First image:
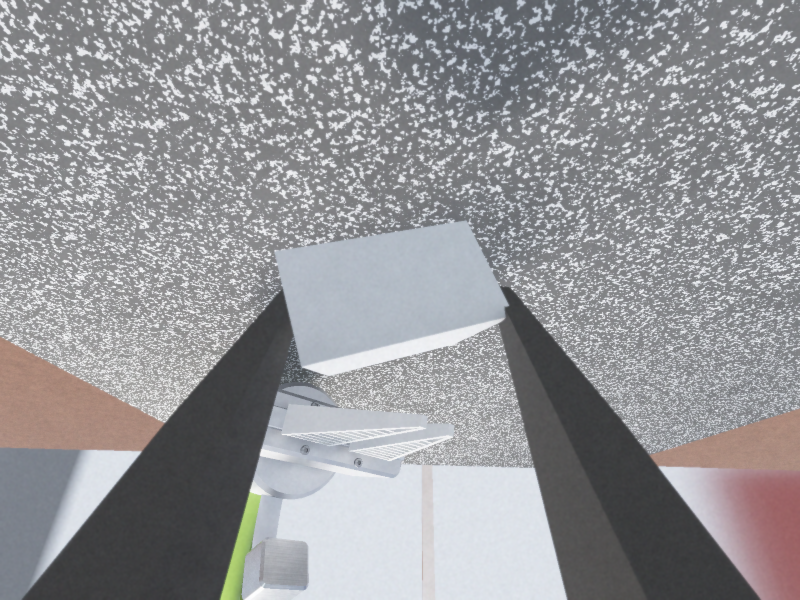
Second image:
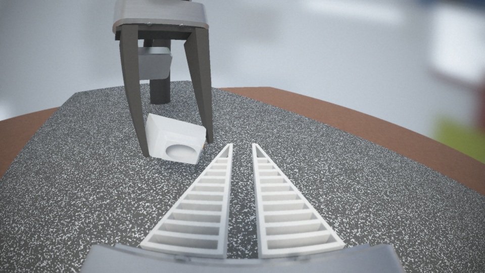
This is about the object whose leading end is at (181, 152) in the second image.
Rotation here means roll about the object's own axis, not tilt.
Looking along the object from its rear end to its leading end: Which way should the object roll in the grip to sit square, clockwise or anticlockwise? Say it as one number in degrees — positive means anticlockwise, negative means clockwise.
-19.2
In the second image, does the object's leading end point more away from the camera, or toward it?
toward
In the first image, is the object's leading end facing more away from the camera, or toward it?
away
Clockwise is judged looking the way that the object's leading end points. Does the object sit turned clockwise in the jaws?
no
